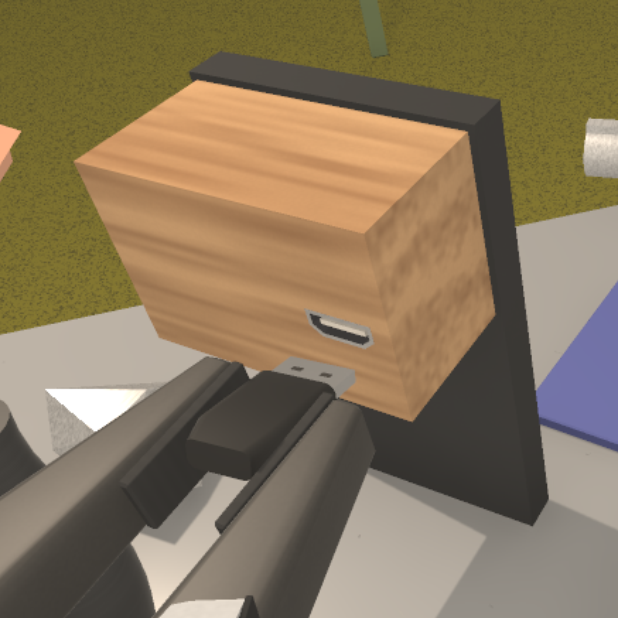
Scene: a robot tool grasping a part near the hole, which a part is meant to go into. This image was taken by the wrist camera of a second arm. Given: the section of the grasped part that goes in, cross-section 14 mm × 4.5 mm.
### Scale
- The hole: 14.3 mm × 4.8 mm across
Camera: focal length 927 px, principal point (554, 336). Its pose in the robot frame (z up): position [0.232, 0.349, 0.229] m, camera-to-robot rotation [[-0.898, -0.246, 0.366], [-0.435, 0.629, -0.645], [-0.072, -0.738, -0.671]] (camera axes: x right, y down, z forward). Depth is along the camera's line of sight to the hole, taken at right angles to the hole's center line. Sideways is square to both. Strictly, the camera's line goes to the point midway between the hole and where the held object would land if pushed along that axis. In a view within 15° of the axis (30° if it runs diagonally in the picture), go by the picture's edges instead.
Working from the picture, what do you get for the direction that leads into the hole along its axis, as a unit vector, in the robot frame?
[0.00, -1.00, 0.00]

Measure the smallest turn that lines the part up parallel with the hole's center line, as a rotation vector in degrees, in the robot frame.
[-18, 0, -8]

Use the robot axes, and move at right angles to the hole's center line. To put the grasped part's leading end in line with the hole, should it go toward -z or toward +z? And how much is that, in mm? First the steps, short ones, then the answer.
Move to the right ≈ -3.3 mm, along [-0.76, 0.00, -0.65]
Move away from the viewer ≈ 2.3 mm, along [0.65, 0.00, -0.76]
z: -3.3 × -0.65 + 2.3 × -0.76 = 0.4 mm
Answer: +z, 0.4 mm

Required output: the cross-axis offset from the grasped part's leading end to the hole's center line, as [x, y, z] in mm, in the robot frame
[4.0, 0.0, 0.4]

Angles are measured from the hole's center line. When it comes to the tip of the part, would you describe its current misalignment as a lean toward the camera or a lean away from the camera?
Away

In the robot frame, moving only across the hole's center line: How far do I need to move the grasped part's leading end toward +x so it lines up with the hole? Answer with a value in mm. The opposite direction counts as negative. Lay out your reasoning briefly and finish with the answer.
Move to the right ≈ -3.3 mm, along [-0.76, 0.00, -0.65]
Move away from the viewer ≈ 2.3 mm, along [0.65, 0.00, -0.76]
x: -3.3 × -0.76 + 2.3 × 0.65 = 4.0 mm
Answer: 4.0

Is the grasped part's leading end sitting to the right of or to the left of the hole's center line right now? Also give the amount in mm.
right, 3.3 mm

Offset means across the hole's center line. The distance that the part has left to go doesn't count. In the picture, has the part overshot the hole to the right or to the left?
It has overshot to the right.
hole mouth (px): (340, 330)
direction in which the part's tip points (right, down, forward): [0.31, -0.40, 0.86]
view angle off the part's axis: 41°
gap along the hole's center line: 11.2 mm
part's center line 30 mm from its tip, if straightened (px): (221, 485)
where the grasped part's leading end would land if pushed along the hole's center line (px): (356, 336)
